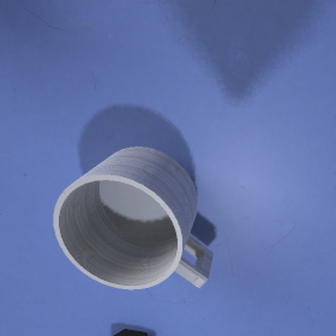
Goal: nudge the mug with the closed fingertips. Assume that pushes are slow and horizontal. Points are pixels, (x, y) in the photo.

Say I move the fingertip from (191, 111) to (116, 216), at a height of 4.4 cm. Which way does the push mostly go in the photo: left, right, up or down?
down

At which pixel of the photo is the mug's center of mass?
(144, 217)

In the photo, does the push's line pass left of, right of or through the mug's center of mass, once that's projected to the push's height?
Left of it

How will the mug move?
It slides, and turns counterclockwise by about 40° (seen from above).
